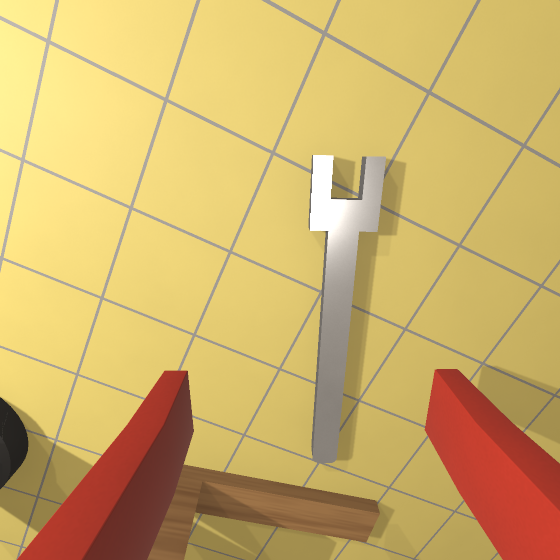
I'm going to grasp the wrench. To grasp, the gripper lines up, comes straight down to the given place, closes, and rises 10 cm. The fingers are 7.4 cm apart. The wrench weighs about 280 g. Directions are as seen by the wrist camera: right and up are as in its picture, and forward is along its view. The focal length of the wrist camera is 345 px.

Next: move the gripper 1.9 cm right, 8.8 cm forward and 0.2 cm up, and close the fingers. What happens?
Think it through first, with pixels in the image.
Open fingertips: (264, 342) and (395, 342)
Their height above the table: 1.9 cm
Way in: clear.
Between the pads: nothing. They close 0.9 cm short of it.
Answer: The fingers miss it, and close on air.

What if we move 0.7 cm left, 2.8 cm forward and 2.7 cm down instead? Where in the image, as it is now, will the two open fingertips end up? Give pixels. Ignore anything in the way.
(190, 447) and (379, 446)

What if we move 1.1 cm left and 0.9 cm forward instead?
(164, 392) and (384, 391)

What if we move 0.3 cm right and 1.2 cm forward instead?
(209, 390) and (424, 389)

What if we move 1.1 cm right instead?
(226, 402) and (464, 400)

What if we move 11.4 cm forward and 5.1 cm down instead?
(236, 419) and (352, 418)

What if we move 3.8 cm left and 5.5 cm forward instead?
(140, 360) and (298, 360)

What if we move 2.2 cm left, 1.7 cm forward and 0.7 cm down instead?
(142, 404) and (348, 403)

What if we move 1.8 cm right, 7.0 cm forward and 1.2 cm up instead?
(260, 330) and (405, 329)
